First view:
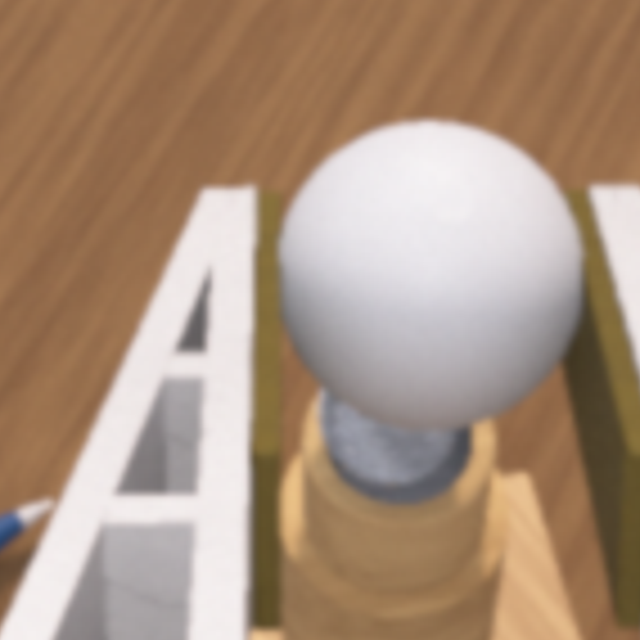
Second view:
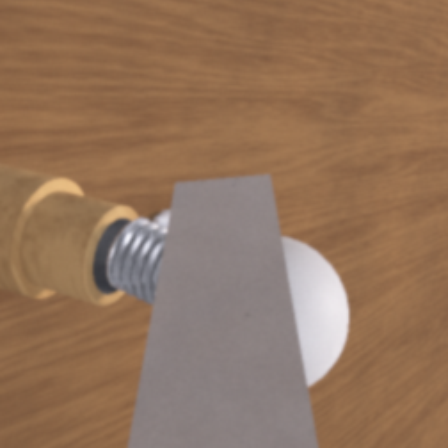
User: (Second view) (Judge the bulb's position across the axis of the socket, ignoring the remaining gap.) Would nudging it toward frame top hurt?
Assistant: Yes
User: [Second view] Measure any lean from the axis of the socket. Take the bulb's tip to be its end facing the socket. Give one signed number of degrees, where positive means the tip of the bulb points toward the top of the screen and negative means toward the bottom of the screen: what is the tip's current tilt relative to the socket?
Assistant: 7
